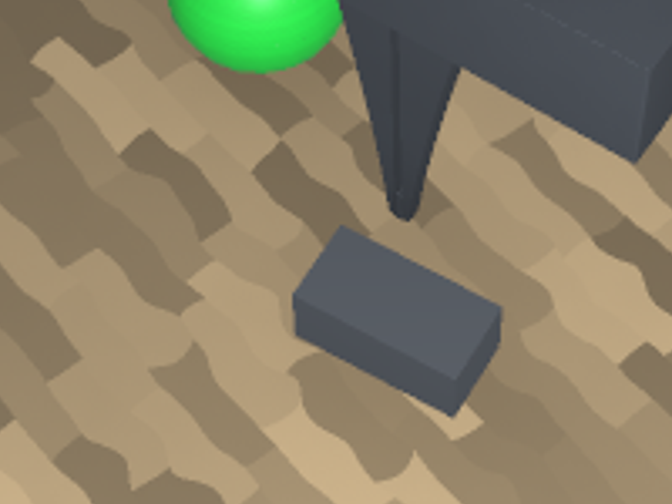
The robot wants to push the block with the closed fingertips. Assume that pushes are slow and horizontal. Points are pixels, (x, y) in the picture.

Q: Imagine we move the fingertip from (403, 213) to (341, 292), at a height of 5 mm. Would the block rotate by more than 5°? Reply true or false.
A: true
